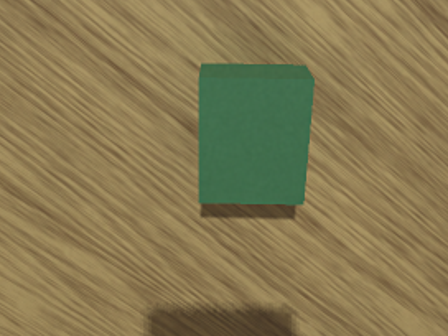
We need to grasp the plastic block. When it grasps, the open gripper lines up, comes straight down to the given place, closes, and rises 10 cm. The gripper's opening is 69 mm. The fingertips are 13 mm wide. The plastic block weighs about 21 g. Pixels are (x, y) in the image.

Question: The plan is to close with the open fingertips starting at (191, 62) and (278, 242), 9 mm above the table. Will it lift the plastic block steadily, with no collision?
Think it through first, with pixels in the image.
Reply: Way in: clear.
The fingers overlap it by 8 mm from their tips.
Width at the pads: 45 mm
Once gripped, the pads press on it about 10° from head-on.
Weight: about 21 g
Center of mass: (252, 133), 8 mm horizontally from the middle of where it's gripped
The pads can hold that.
Answer: Yes.
